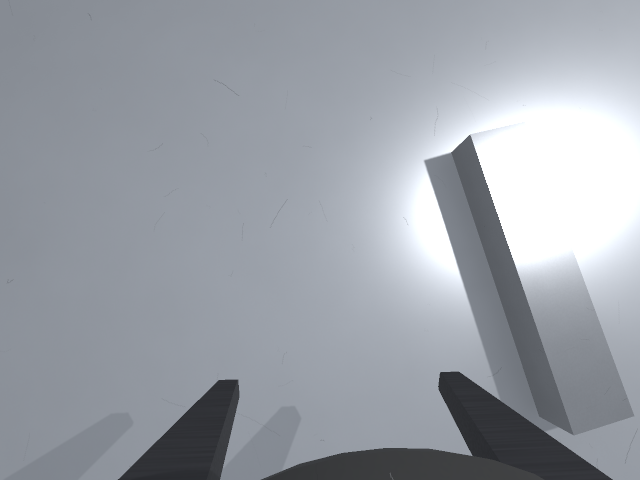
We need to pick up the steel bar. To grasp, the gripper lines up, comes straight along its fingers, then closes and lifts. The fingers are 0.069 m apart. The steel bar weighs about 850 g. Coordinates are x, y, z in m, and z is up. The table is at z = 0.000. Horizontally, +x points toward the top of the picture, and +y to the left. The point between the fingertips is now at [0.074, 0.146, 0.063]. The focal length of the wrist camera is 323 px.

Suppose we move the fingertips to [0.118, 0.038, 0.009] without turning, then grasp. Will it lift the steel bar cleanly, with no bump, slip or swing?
Yes.

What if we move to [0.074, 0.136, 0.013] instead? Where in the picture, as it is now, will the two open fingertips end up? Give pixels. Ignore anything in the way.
[280, 356] and [418, 352]

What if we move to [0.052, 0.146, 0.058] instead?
[239, 449] and [437, 440]

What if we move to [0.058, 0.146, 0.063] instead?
[237, 436] and [441, 427]

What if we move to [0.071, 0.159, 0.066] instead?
[196, 398] and [405, 390]

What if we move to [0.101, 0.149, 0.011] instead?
[256, 300] and [390, 296]

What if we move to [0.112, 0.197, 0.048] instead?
[120, 274] and [295, 271]

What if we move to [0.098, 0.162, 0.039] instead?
[214, 308] and [377, 304]

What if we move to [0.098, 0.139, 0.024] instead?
[273, 307] and [418, 303]
